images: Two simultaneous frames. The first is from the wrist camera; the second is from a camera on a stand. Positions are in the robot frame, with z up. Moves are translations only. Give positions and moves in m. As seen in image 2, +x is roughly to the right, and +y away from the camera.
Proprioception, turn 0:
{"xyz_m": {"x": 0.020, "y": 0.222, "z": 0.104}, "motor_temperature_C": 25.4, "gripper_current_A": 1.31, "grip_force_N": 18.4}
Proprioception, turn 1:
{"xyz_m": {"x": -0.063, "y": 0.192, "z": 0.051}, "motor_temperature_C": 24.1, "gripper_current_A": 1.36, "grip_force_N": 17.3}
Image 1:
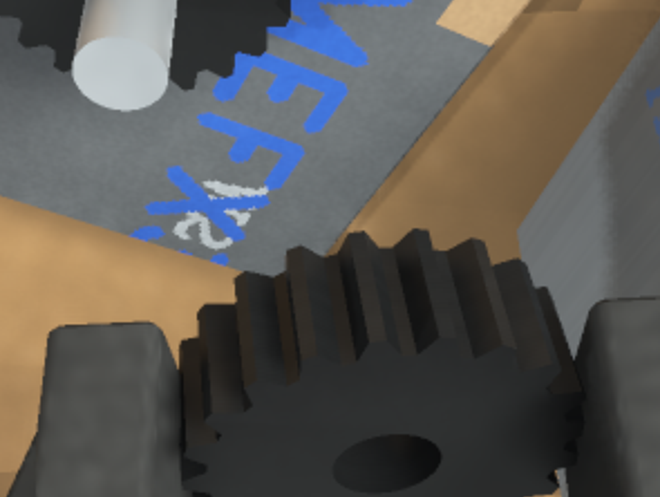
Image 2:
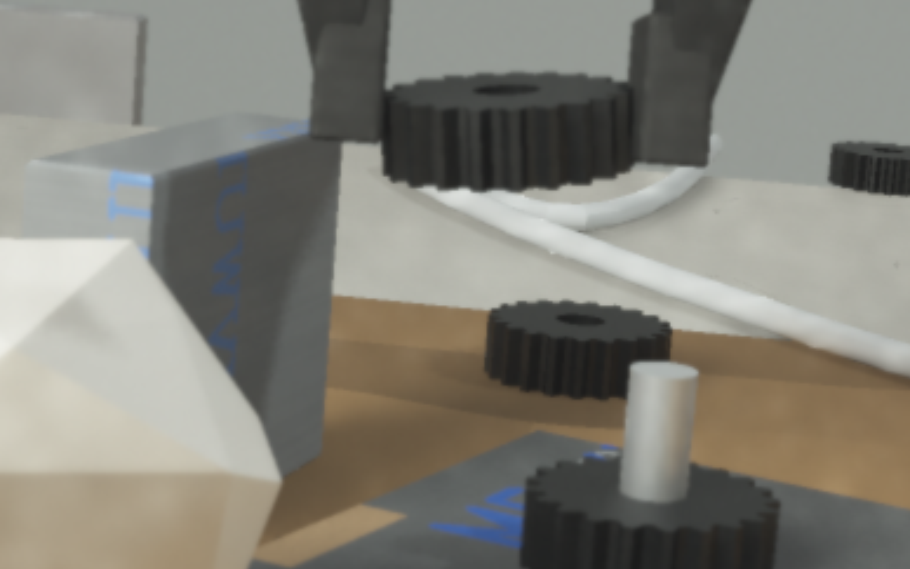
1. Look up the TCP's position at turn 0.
{"x": 0.020, "y": 0.222, "z": 0.104}
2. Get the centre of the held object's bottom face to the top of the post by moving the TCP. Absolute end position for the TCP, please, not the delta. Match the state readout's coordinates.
{"x": -0.044, "y": 0.178, "z": 0.031}
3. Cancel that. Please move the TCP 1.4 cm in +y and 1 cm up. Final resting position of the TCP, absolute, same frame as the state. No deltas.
{"x": -0.063, "y": 0.206, "z": 0.061}
